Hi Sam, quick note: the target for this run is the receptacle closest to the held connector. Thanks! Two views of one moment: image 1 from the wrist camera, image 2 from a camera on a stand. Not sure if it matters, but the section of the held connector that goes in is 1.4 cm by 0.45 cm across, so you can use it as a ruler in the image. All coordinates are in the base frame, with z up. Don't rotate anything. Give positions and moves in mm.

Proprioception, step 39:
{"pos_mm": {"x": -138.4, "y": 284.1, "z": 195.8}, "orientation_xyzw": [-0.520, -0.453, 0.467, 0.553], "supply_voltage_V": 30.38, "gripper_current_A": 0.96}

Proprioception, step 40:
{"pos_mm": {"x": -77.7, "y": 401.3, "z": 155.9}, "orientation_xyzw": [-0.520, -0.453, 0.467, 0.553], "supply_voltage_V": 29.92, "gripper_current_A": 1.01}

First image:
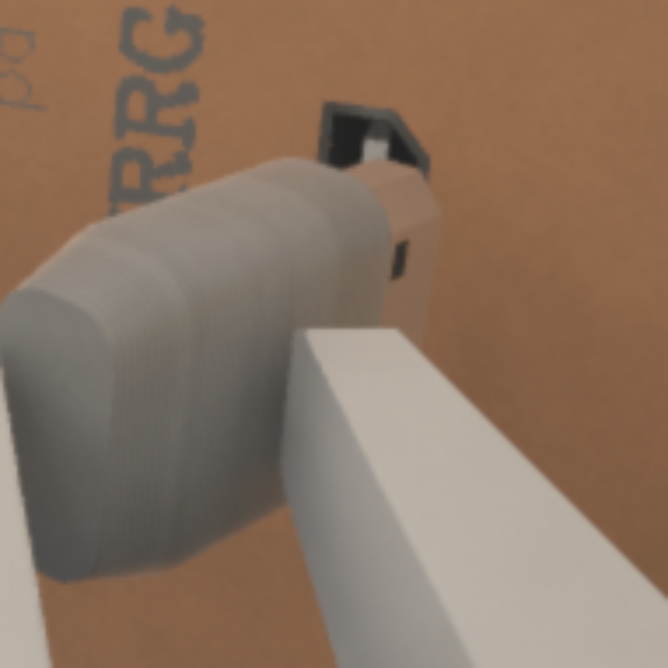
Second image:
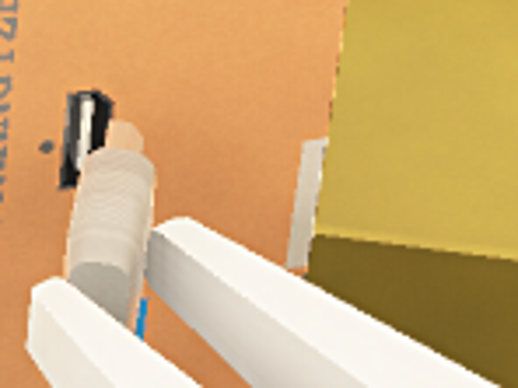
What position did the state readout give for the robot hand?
{"x": -77.7, "y": 401.3, "z": 155.9}
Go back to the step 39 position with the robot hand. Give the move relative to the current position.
{"x": -60.7, "y": -117.2, "z": 39.9}
